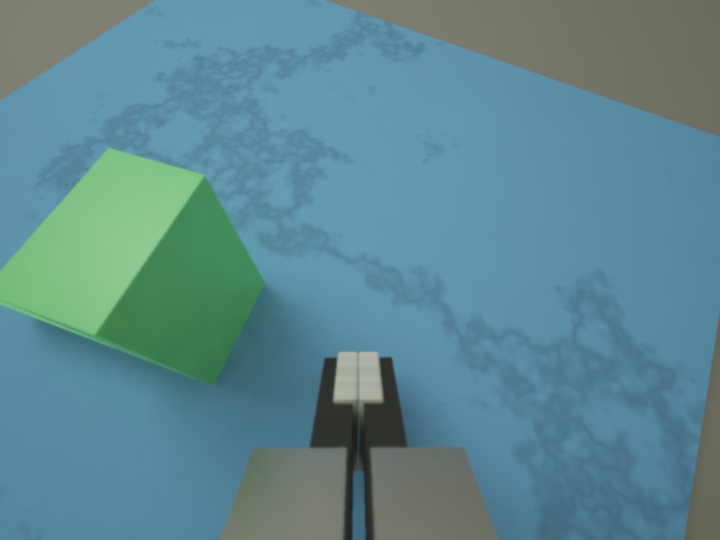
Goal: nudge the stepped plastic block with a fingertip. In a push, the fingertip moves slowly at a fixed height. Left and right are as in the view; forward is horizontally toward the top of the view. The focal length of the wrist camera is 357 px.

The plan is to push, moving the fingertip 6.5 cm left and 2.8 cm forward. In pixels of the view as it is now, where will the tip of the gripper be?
(167, 299)

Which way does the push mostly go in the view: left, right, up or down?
left

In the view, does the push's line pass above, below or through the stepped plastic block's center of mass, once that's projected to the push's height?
Through it

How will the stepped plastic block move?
It slides along with almost no turn.

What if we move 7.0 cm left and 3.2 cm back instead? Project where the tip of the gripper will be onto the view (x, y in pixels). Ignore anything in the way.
(93, 507)

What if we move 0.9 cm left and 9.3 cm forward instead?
(338, 156)

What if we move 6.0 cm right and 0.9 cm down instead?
(540, 389)
